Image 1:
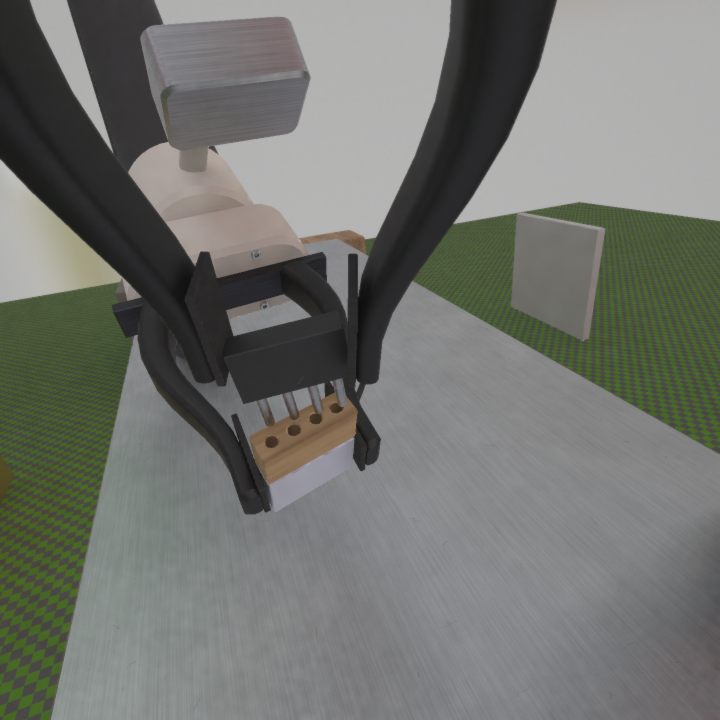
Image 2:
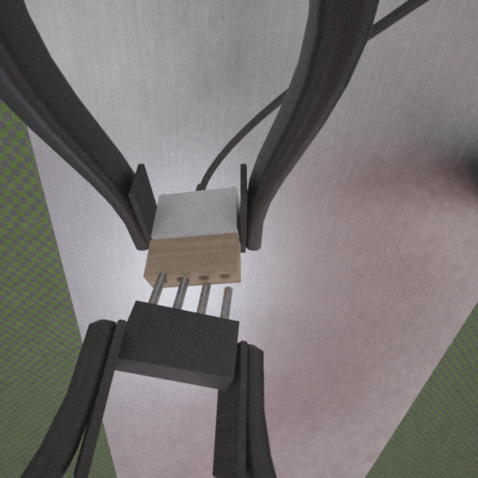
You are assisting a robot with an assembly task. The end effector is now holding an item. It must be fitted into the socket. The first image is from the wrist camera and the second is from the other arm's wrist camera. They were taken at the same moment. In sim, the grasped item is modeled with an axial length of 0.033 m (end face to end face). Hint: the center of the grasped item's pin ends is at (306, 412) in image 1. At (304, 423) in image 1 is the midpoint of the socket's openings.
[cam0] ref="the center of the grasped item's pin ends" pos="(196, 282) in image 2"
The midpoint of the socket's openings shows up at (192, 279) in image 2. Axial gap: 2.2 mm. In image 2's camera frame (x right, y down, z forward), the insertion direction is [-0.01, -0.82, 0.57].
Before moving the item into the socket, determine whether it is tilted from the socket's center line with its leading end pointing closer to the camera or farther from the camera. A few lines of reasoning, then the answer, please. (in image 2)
If it were straight, the item would be seen about 64° from end-on
It's seen about 52° from end-on
Its rear end leans 64 - 52 = 12° closer to the camera, so its leading end points farther from the camera
Answer: Farther
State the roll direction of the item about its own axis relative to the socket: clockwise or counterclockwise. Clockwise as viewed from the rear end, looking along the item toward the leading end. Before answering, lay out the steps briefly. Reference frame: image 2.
Across its leading end, its midline runs from (159, 274) to (232, 289)
Matched to the socket, that would run from (160, 282) to (232, 281)
So it's rolled about 20° clockwise
Answer: Clockwise
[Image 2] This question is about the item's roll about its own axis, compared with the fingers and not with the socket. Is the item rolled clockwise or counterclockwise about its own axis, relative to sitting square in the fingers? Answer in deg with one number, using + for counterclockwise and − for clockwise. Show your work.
Across its leading end, its midline runs from (159, 274) to (232, 289)
Square in the fingers, that would run from (160, 269) to (229, 294)
So it's rolled about 13° counterclockwise
Answer: 13
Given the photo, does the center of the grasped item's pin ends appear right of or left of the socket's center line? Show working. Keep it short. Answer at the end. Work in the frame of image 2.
Leading end at (196, 282), socket at (192, 279)
Gap along the axis ≈ 2.2 mm
Pushed straight in, it lands at (196, 276)
Its miss has a component of 3.4 px right
Scale that way ≈ 2.75 px/mm
Offset = 3.4 / 2.75 = 1.2 mm
Answer: Right
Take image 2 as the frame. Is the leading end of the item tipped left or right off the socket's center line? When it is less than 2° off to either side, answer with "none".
Right
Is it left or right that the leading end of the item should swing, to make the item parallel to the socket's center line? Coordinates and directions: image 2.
Left
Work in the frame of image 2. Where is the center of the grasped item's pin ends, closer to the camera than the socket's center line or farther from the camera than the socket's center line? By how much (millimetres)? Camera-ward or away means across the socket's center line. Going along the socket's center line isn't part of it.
2.4 mm closer
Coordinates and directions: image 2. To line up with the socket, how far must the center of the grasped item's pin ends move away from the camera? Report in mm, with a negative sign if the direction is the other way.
2.4
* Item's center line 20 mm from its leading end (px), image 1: (293, 367)
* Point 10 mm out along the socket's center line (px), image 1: (303, 406)
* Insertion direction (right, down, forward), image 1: [-0.06, 0.64, 0.77]
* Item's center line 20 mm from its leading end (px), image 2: (183, 332)
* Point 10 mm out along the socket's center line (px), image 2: (190, 305)
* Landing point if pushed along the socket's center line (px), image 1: (307, 416)
